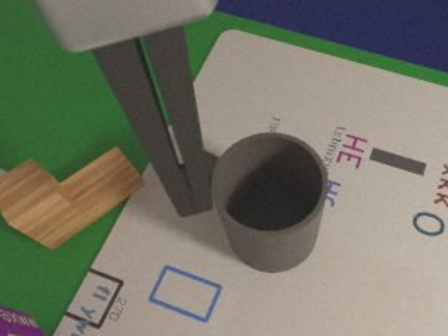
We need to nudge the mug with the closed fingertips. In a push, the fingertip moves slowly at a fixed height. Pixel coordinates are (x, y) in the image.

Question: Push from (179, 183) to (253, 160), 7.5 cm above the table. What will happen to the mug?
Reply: It slides, and turns clockwise by about 30° (seen from above).
